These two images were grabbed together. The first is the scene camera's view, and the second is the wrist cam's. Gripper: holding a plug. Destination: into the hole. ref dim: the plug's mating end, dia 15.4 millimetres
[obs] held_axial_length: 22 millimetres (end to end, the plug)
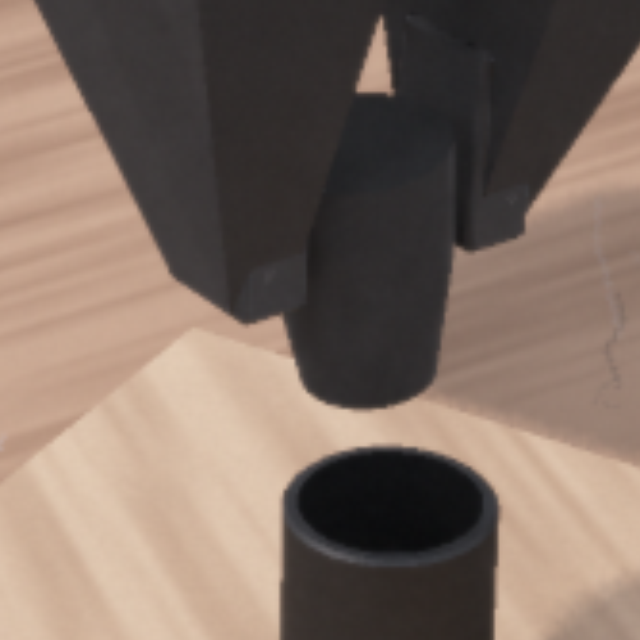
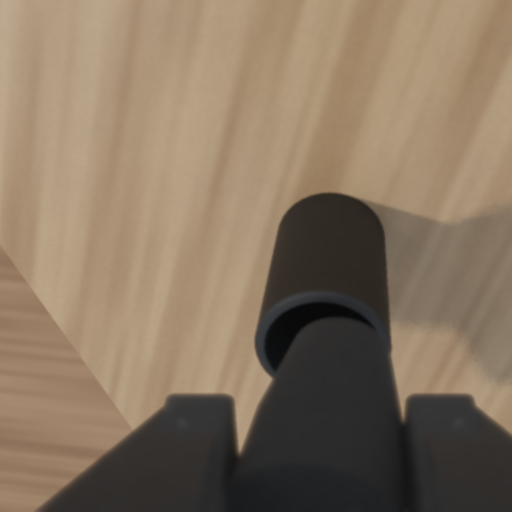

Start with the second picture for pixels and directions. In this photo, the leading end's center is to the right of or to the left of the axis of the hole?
Right
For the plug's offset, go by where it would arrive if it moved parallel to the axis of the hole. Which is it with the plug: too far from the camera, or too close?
Too close to the camera, 6.5 mm.
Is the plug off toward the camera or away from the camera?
toward the camera
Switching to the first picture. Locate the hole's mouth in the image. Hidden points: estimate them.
(390, 501)
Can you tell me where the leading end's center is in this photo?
(368, 370)
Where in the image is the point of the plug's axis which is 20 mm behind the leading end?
(354, 167)
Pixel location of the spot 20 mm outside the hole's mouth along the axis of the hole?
(394, 295)
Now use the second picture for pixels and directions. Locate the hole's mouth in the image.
(322, 349)
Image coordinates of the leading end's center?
(341, 357)
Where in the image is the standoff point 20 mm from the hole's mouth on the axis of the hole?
(313, 473)
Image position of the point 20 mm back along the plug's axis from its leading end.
(316, 504)
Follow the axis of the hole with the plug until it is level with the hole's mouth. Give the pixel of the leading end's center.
(343, 311)
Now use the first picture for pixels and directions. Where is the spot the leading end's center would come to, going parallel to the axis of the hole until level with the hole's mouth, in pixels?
(366, 458)
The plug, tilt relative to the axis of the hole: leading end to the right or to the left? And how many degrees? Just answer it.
Right, 4 deg
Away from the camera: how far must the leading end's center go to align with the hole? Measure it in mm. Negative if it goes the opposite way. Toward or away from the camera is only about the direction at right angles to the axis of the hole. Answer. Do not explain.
-6.6
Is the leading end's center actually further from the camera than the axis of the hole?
Yes
